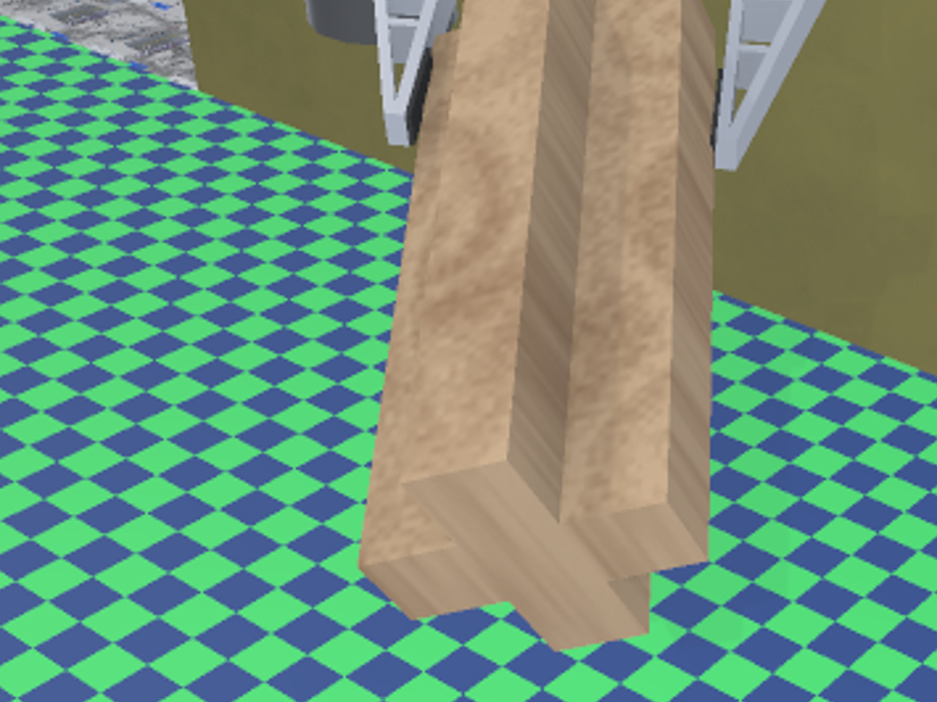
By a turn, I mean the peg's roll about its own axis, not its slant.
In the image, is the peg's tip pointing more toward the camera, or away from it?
toward
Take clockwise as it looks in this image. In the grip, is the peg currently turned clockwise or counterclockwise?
counterclockwise
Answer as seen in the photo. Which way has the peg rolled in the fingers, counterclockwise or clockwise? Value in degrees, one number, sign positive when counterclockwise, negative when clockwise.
22
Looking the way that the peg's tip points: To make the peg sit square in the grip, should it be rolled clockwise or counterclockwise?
counterclockwise
